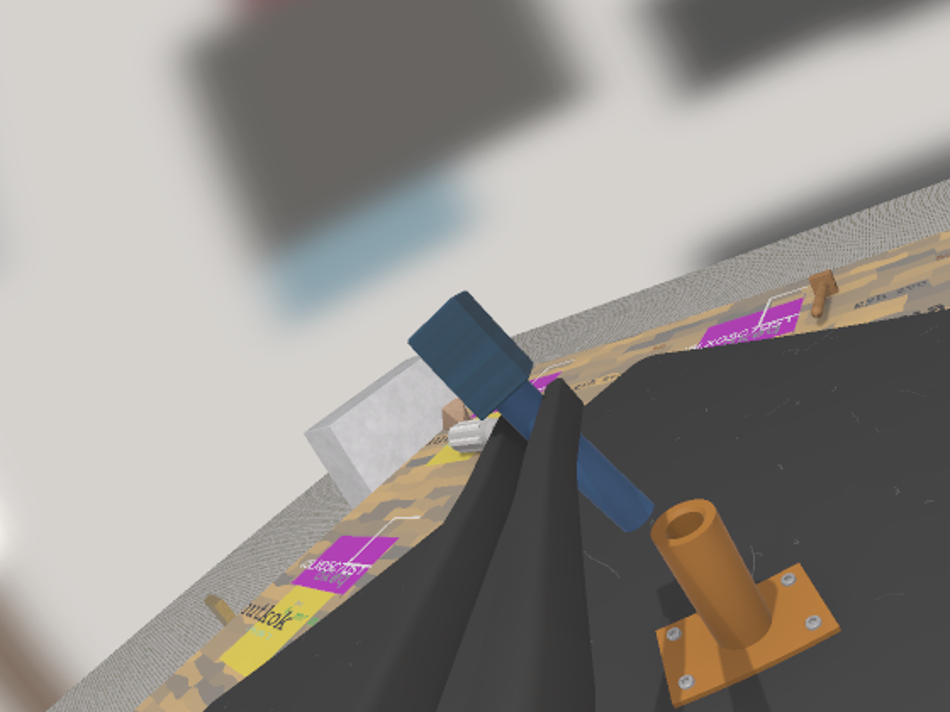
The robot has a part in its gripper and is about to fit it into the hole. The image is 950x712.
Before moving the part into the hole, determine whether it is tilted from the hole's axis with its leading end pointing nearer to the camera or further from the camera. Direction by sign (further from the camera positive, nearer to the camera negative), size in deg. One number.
-6
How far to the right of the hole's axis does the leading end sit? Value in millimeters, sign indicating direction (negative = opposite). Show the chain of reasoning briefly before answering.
Leading end at [638, 516], hole at [682, 522]
Gap along the axis ≈ 8.3 mm
Pushed straight in, it lands at [652, 540]
Its miss has a component of 35.4 px to the left
Scale that way ≈ 3.98 px/mm
Offset = 35.4 / 3.98 = 8.9 mm
Answer: -8.9
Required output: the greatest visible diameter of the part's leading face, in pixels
41
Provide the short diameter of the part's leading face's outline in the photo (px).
16
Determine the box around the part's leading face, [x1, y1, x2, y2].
[623, 501, 653, 532]
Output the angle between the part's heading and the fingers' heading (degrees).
95
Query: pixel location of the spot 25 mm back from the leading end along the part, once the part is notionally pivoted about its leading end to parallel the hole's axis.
[591, 435]
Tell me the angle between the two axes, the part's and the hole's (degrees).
16
